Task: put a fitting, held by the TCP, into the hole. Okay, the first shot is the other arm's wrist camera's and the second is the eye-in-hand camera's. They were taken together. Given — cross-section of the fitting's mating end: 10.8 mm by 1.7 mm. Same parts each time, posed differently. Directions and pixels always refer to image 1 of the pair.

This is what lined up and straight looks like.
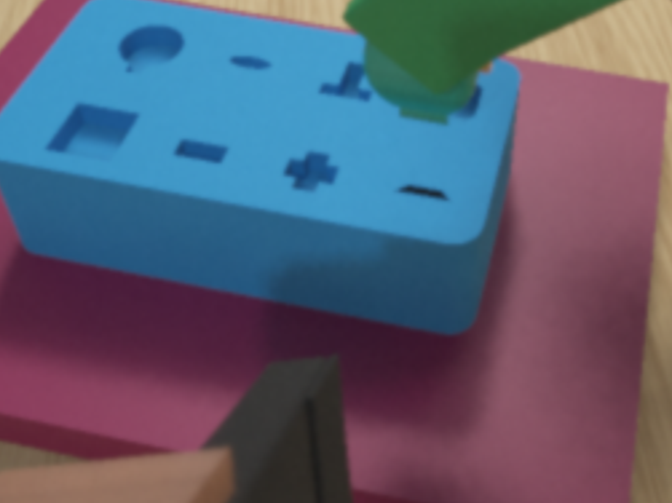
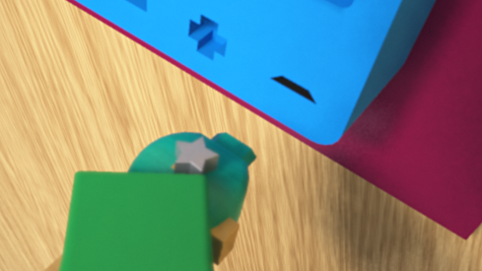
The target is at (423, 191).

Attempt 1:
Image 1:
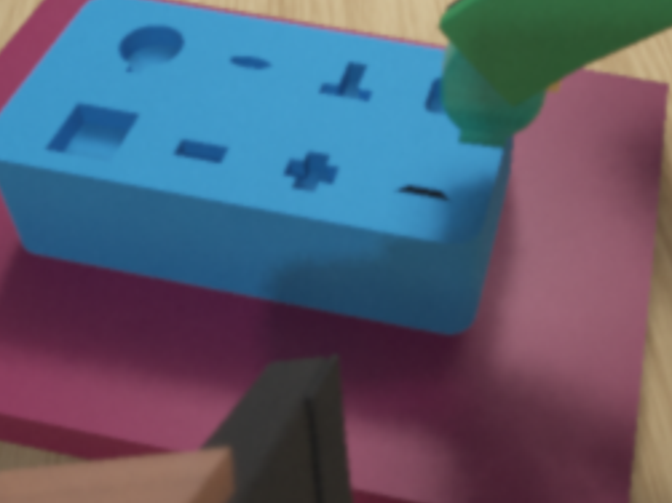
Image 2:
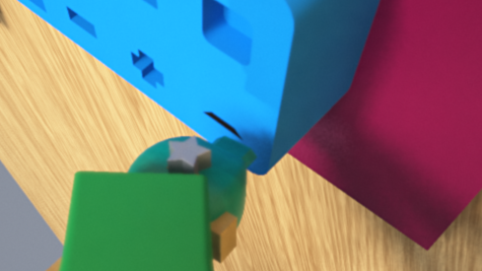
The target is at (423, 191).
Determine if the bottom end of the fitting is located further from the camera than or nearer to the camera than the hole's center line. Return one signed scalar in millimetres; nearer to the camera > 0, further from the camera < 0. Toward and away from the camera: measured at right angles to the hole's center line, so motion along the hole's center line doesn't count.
-8.1

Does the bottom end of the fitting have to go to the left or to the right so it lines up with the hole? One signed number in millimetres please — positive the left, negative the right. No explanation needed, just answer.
12.5

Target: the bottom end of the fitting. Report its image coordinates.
(481, 144)

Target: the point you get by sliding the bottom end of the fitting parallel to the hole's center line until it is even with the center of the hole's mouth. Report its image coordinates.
(479, 167)

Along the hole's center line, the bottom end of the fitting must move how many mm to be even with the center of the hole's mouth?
7.8 mm

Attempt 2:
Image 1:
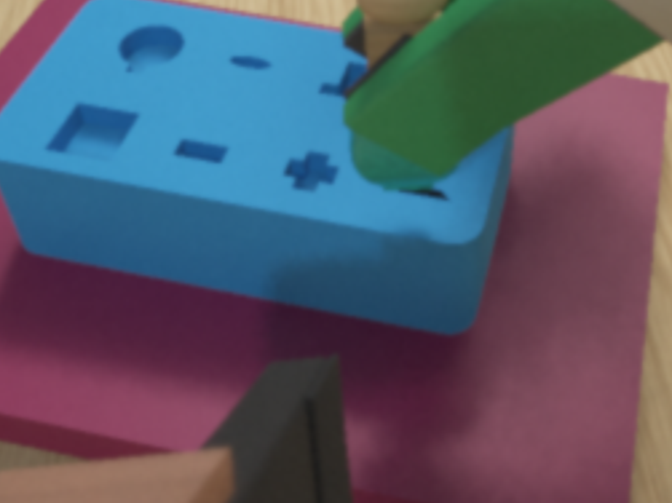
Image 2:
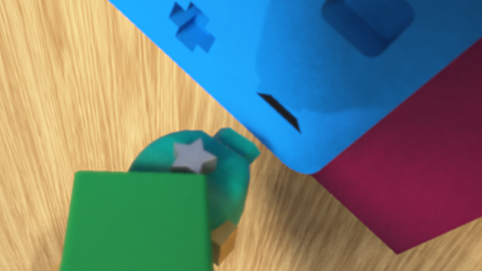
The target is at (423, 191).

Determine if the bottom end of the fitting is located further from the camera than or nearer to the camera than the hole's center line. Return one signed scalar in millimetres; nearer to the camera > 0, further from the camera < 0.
5.4

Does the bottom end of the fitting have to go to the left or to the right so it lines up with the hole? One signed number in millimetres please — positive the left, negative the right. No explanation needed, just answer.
-3.5

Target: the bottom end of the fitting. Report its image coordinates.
(407, 187)

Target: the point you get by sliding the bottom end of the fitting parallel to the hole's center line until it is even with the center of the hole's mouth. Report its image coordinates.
(408, 210)

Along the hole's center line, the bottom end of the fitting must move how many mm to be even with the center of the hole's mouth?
7.9 mm

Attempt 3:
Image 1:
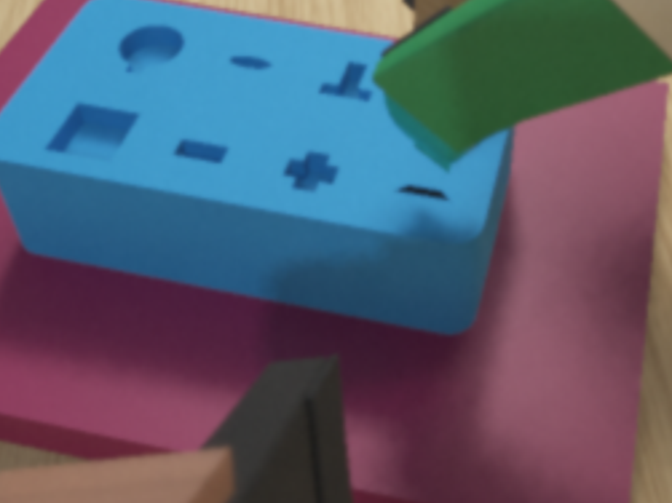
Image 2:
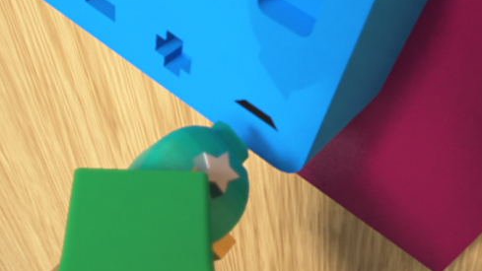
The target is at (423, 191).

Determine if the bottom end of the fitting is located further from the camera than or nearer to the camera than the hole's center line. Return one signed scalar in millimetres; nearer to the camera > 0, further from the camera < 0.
-0.7

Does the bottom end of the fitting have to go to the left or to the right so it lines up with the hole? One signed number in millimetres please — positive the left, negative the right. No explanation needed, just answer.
2.1

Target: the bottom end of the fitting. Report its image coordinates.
(433, 158)

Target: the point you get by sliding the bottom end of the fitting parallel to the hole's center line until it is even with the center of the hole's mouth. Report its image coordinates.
(433, 189)

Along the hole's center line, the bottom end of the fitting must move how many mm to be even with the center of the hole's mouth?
10.3 mm
